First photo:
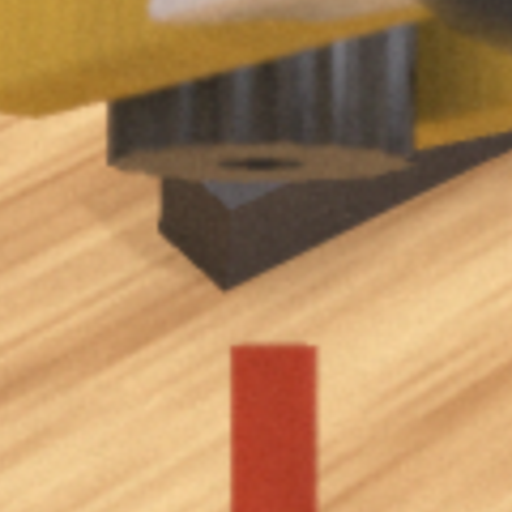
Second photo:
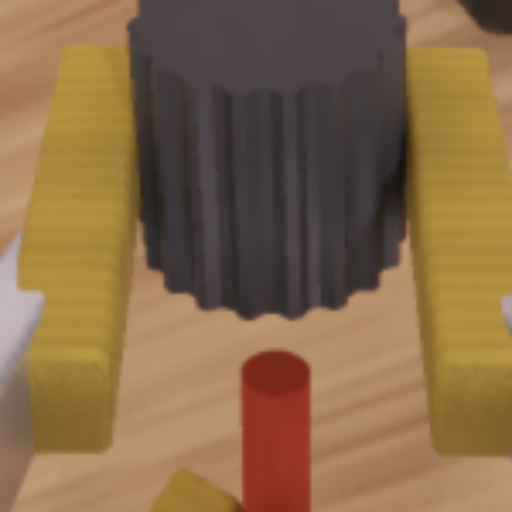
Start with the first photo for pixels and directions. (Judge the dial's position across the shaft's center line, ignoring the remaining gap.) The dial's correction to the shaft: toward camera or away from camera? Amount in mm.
Toward camera, 0.9 mm.
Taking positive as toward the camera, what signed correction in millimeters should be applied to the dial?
+0.9 mm
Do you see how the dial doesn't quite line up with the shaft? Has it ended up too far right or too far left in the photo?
It's ended up too far left.
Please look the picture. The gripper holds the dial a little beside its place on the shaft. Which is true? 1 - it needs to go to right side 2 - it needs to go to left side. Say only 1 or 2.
1
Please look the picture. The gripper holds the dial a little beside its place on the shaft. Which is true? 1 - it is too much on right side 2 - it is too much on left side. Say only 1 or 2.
2
